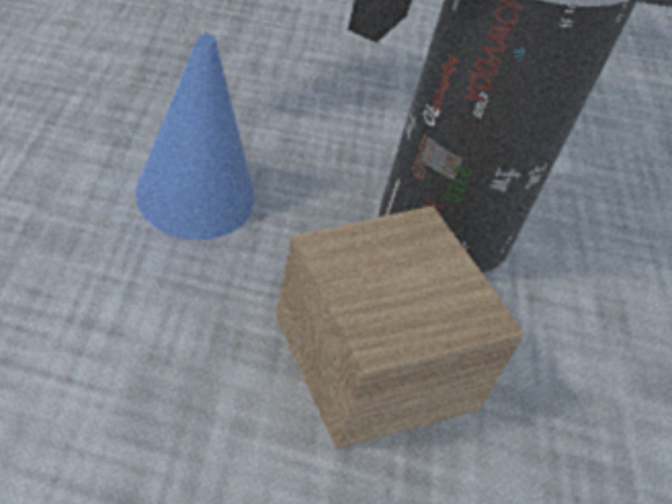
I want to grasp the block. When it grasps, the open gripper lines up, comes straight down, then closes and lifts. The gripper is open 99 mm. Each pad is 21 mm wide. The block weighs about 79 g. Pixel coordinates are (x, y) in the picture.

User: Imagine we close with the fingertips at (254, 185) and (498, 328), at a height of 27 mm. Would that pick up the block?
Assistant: No.
